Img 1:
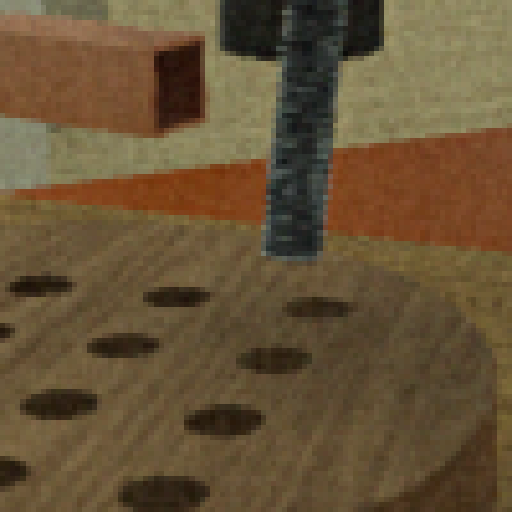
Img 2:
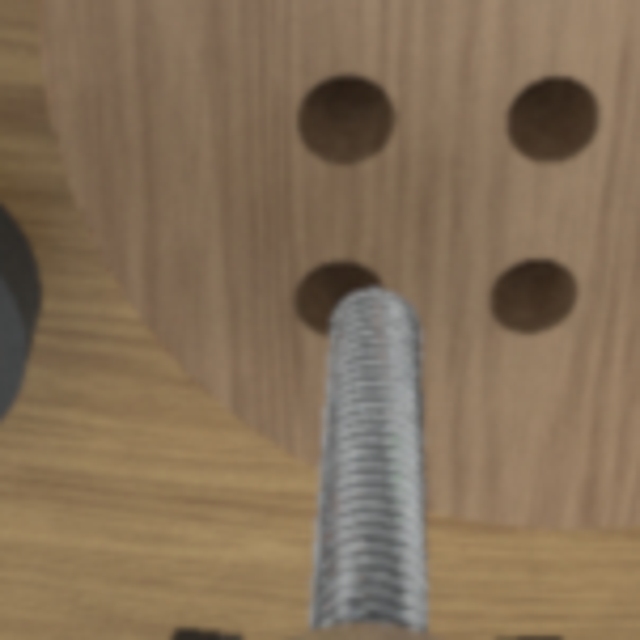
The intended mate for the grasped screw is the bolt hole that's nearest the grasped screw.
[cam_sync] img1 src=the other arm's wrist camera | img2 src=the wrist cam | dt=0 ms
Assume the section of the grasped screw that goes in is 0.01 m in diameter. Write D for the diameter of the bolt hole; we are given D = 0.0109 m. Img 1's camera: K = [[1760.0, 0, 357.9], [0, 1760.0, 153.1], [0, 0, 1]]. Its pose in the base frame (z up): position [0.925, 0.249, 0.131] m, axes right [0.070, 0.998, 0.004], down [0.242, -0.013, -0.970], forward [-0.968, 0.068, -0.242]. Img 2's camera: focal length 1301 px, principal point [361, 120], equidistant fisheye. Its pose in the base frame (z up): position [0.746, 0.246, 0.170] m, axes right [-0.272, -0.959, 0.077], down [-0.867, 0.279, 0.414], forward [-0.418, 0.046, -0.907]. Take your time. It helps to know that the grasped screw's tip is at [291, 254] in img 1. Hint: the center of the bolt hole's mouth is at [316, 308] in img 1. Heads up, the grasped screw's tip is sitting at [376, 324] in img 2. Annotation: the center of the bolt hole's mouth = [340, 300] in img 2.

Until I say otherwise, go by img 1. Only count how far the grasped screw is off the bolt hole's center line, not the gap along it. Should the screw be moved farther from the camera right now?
Yes
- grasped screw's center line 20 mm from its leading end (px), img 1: [303, 129]
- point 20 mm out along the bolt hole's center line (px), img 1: [316, 185]
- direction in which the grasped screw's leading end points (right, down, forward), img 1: [-0.10, 0.96, 0.26]
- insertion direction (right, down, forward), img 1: [0.00, 0.97, 0.24]
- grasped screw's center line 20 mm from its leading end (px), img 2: [373, 437]
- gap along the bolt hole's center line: 9.4 mm
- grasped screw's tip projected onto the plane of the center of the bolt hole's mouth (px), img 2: [369, 280]
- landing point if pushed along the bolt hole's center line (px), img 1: [291, 312]
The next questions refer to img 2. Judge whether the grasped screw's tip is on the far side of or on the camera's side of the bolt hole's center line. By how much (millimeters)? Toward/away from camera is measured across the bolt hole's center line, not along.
2.2 mm to the camera's side
